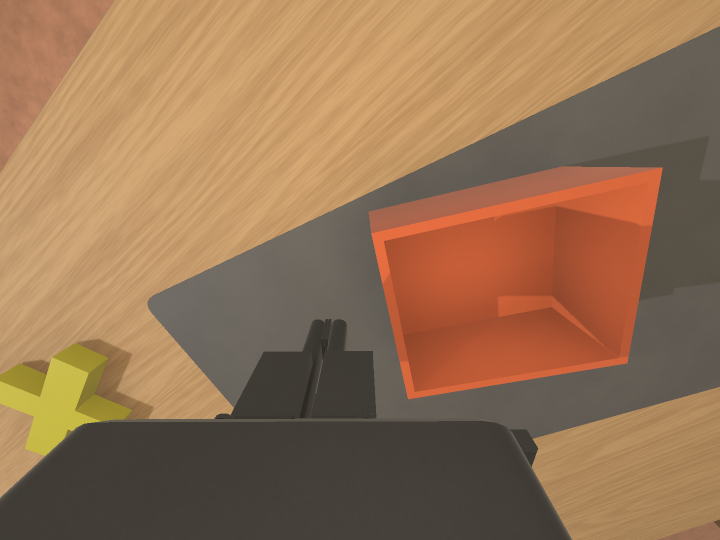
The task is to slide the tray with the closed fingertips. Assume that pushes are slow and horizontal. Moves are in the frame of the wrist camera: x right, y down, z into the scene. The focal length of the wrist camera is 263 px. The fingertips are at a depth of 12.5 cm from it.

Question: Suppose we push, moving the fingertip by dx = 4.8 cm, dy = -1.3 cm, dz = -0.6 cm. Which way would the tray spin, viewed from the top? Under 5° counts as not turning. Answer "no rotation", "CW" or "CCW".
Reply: no rotation

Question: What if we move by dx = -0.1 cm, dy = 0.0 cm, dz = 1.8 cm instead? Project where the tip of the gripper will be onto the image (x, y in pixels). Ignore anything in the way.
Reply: (331, 323)

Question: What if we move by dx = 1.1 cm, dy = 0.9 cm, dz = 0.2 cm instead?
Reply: (352, 348)
